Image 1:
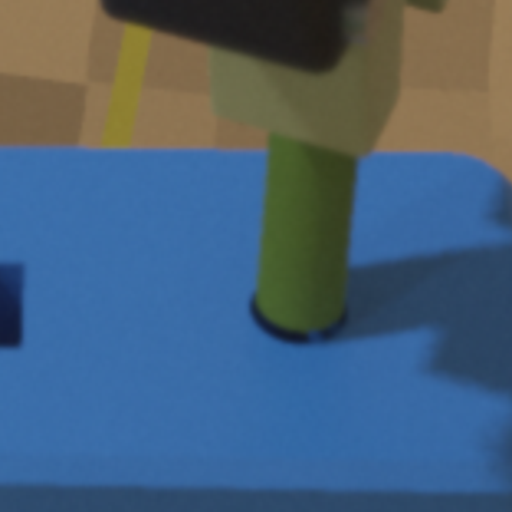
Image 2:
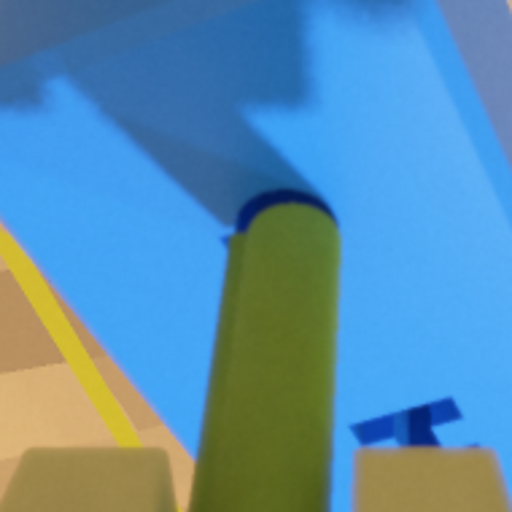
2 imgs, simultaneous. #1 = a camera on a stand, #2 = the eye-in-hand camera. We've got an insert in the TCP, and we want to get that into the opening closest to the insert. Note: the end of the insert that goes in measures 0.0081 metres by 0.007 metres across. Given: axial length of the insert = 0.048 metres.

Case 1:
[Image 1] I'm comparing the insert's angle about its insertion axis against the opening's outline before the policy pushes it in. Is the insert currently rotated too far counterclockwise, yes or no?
No.
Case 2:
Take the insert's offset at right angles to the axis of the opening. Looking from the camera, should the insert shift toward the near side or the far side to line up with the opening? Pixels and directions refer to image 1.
Far side
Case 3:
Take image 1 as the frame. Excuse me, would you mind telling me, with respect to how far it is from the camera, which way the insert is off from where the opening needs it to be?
Too near the camera
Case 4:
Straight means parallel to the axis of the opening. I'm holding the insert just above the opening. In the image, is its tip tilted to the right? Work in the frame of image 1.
No
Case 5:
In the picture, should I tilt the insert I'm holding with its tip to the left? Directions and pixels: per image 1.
No
